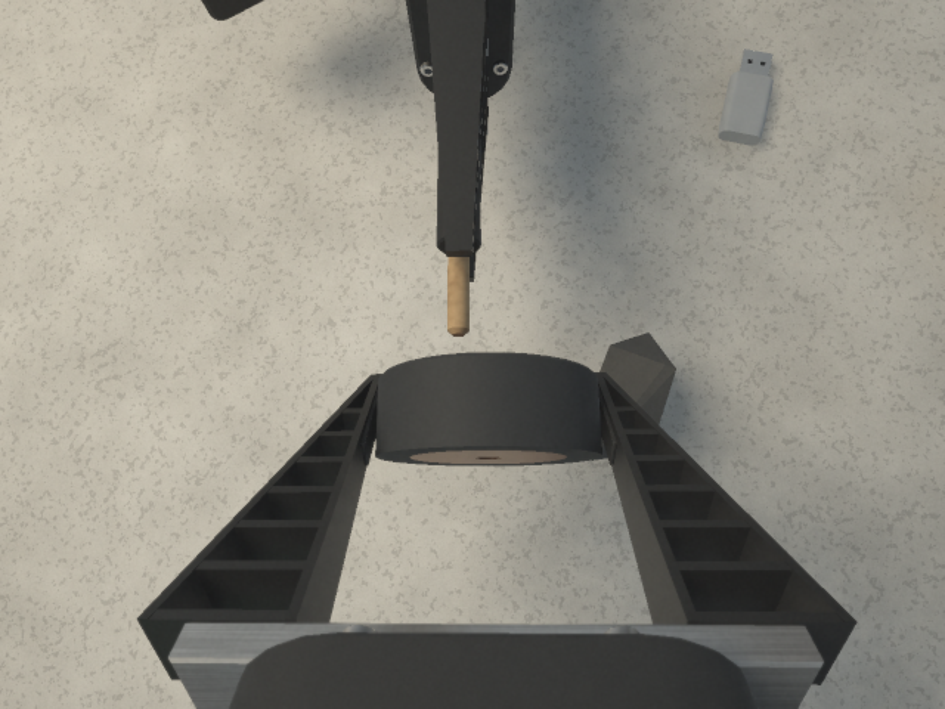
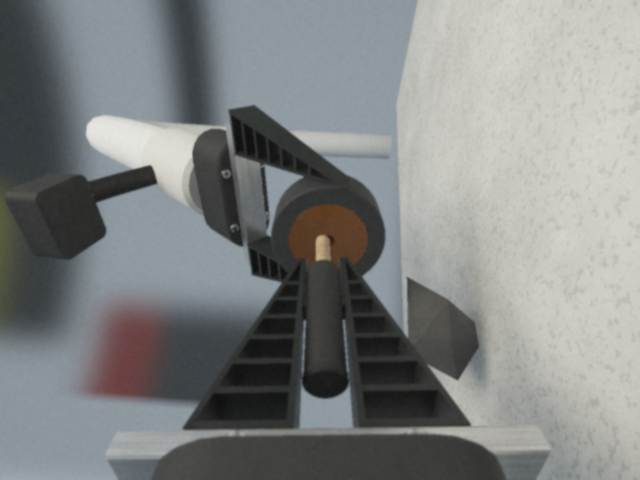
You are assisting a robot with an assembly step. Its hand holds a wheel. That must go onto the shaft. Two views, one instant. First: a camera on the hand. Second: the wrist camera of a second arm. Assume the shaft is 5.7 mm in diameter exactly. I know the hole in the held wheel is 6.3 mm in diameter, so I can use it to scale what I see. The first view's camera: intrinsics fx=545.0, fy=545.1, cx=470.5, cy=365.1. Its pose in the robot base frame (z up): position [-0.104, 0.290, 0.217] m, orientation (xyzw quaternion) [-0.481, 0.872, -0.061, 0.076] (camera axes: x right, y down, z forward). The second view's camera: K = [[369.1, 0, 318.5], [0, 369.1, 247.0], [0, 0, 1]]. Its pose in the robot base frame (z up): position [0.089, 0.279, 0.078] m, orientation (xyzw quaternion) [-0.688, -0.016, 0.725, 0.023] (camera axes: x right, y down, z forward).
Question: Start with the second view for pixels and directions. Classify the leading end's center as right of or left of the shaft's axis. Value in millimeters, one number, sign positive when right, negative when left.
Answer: 2.4

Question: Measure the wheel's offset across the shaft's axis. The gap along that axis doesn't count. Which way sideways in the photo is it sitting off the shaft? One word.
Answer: right

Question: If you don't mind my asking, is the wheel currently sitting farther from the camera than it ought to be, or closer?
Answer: farther

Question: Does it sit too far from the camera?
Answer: Yes.

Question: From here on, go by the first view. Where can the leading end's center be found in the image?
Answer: (487, 380)

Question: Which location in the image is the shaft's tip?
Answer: (458, 335)

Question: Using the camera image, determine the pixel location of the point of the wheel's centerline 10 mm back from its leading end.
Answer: (487, 420)

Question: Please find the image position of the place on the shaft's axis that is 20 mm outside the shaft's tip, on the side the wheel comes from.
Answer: (458, 414)

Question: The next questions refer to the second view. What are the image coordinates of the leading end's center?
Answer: (328, 241)

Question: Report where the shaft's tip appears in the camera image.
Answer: (322, 239)

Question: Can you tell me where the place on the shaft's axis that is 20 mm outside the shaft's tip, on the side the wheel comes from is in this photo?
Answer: (322, 218)

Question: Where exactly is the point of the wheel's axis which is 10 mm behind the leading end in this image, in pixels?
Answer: (327, 230)

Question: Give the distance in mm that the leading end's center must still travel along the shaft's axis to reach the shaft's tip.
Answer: 11.2 mm

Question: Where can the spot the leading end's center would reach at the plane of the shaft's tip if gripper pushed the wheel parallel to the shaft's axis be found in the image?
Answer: (328, 253)

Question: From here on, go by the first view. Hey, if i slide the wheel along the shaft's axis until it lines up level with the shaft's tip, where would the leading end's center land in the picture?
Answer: (487, 337)

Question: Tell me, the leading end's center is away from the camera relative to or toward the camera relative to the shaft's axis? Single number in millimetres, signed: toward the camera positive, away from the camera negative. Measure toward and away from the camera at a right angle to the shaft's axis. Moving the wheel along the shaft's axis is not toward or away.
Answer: -2.3

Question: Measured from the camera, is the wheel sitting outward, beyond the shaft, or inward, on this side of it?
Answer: Outward
